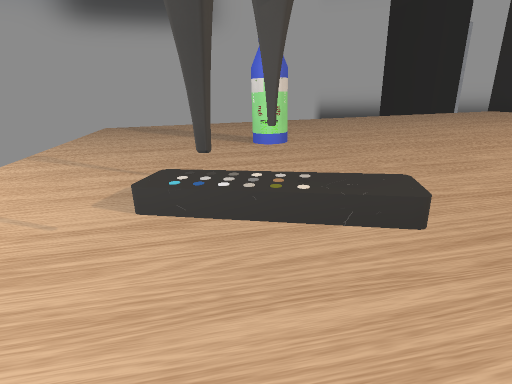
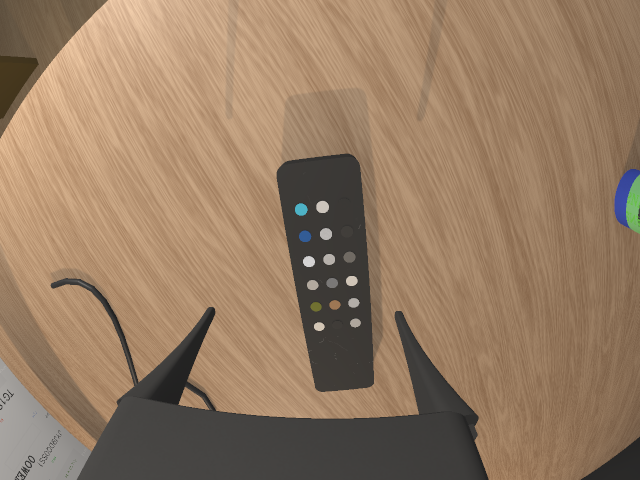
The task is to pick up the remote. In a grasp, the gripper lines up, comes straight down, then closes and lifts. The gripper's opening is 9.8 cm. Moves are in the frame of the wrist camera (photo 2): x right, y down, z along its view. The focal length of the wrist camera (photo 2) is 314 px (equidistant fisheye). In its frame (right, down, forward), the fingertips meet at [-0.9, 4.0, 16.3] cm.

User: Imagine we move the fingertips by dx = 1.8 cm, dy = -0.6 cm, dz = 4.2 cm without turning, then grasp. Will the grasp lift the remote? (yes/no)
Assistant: yes

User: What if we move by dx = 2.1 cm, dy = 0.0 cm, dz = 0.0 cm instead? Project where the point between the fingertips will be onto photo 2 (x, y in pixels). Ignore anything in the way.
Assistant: [343, 314]

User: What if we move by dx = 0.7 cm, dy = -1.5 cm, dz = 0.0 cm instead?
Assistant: [316, 286]

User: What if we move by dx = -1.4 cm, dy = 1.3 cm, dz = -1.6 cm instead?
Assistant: [274, 347]
